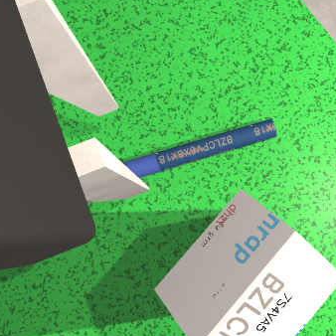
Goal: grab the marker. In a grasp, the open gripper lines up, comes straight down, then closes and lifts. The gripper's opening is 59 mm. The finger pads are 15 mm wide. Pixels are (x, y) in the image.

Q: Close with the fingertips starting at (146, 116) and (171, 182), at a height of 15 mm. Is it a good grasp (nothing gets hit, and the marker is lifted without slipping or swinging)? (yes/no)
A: no
